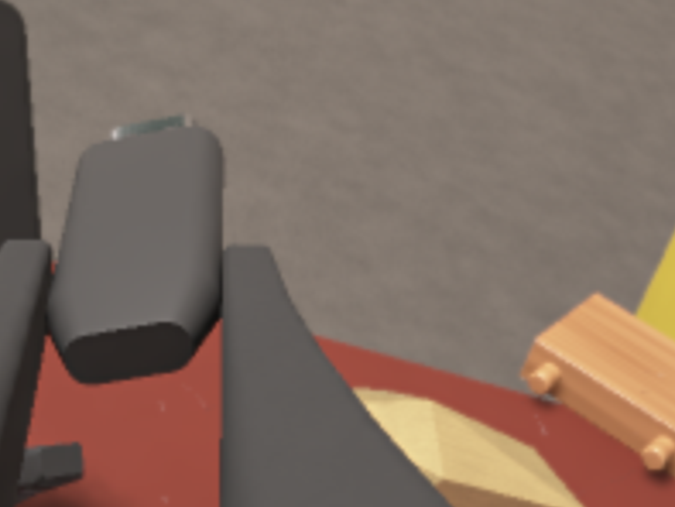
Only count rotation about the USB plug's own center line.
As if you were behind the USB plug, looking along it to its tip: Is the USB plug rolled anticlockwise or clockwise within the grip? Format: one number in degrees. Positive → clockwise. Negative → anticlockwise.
-12
